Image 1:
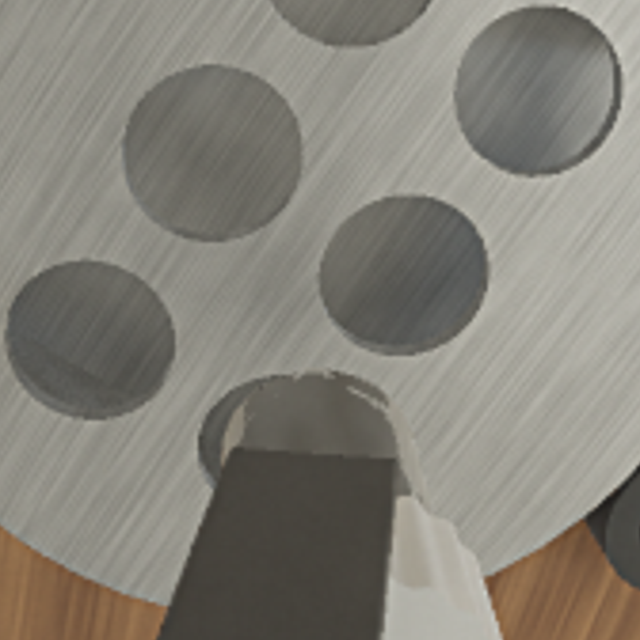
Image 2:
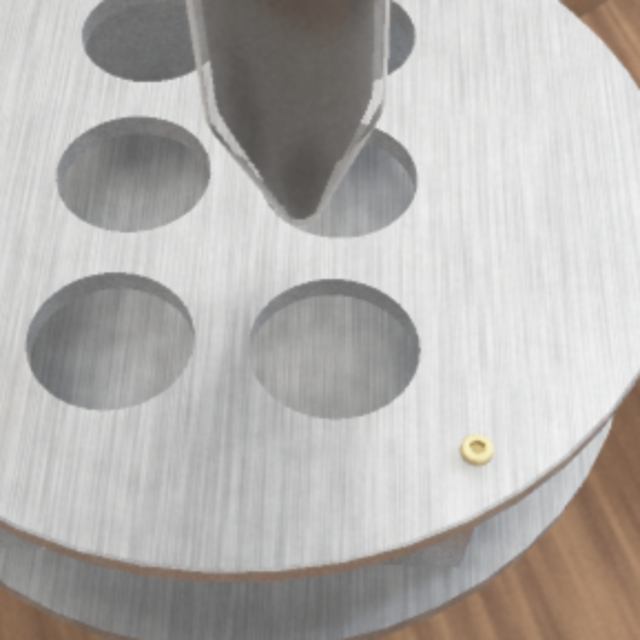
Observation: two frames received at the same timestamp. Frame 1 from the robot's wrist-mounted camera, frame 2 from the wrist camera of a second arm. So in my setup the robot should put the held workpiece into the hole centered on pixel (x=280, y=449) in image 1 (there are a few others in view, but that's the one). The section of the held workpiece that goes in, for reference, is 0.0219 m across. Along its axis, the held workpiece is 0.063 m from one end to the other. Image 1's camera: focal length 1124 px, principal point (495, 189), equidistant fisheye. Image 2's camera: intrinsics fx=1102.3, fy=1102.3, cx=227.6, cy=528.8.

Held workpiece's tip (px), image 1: (313, 385)
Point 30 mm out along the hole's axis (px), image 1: (300, 568)
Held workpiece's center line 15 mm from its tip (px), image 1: (317, 439)
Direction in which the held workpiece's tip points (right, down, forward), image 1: [-0.18, -0.25, 0.95]
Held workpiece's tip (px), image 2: (300, 209)
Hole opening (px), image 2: (333, 346)
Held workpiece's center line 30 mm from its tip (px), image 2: (289, 22)
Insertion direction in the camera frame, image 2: [0.03, 0.45, 0.89]
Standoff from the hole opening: 10.7 mm
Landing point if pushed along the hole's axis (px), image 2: (298, 262)
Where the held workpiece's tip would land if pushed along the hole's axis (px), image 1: (305, 352)
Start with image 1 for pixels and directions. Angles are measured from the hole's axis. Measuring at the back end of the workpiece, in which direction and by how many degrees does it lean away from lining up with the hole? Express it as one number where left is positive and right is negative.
+4°
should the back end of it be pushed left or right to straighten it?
right
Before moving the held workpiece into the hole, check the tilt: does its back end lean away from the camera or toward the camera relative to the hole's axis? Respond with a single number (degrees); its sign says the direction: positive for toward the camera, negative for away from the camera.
1
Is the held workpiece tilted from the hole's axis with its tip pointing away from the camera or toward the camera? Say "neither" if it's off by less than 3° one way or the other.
neither
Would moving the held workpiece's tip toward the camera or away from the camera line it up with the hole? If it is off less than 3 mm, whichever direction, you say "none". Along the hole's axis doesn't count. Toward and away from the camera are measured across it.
Away
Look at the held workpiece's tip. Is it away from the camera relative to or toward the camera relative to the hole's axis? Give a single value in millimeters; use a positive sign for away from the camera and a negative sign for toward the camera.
-14.3
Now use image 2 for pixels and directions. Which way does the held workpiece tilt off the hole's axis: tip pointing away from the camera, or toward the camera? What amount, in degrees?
Away, 2°
